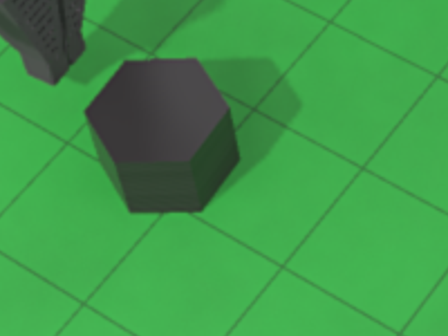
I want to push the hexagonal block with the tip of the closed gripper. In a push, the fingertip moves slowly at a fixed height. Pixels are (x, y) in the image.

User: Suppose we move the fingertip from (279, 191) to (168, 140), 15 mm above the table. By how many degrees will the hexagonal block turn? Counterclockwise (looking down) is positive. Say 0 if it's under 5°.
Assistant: 0
